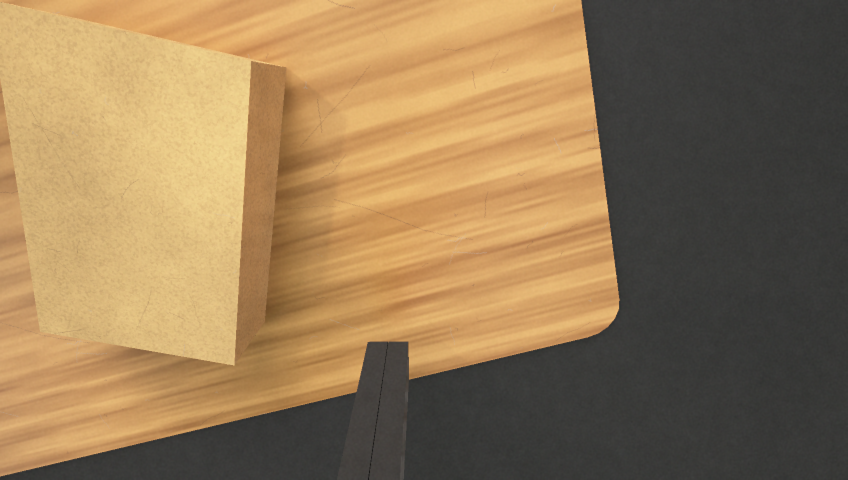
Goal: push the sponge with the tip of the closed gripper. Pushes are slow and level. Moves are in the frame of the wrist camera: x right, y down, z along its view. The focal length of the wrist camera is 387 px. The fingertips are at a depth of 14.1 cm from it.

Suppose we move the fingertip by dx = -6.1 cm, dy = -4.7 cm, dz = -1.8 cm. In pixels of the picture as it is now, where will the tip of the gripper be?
(191, 227)

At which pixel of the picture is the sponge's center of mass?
(161, 201)

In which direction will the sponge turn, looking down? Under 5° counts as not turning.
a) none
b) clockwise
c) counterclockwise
a

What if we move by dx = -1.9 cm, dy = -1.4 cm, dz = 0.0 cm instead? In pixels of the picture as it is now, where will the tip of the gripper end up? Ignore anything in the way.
(338, 319)

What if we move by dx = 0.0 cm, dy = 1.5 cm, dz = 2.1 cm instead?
(393, 377)

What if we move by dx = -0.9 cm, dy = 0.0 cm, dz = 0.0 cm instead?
(365, 358)

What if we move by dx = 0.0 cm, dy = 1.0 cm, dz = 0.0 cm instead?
(388, 385)

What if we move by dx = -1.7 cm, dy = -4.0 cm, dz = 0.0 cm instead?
(343, 247)
